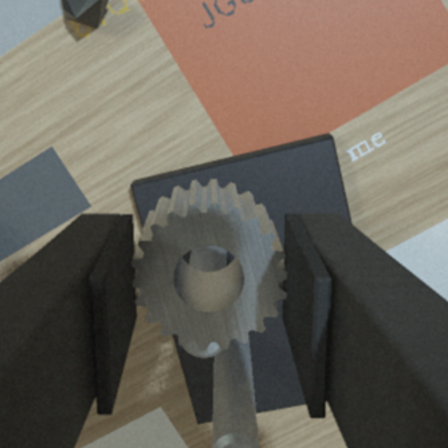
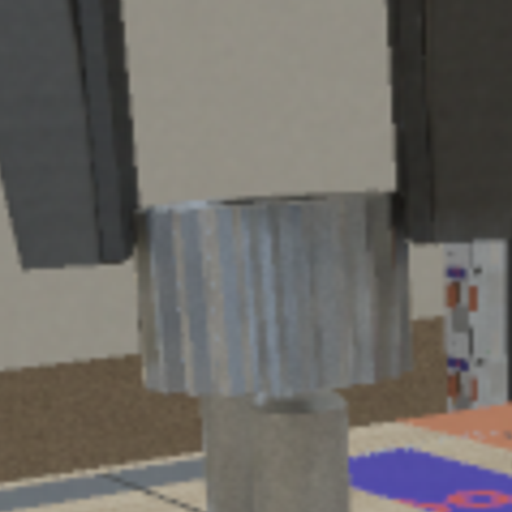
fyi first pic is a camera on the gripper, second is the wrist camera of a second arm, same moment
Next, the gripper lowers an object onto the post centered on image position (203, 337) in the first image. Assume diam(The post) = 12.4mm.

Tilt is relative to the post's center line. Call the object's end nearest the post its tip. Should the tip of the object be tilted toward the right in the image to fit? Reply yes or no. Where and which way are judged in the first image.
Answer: yes
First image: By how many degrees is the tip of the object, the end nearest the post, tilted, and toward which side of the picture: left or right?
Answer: 2° to the left
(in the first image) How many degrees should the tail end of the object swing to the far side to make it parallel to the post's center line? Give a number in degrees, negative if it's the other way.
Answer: -2
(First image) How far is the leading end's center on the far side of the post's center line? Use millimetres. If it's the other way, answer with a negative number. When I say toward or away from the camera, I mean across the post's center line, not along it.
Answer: -26.3
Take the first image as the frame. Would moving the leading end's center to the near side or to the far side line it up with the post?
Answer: far side
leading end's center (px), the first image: (208, 243)
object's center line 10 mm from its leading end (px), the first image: (208, 260)
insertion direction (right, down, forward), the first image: [0.08, -0.18, 0.98]
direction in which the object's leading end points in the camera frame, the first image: [0.05, -0.21, 0.98]
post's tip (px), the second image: (297, 392)
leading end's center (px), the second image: (279, 374)
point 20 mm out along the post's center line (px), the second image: (290, 233)
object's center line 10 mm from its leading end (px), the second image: (273, 284)
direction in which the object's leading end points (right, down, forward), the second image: [0.06, 0.97, 0.24]
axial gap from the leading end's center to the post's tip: 6.8 mm
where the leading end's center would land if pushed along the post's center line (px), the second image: (282, 434)
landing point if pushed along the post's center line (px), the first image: (209, 234)
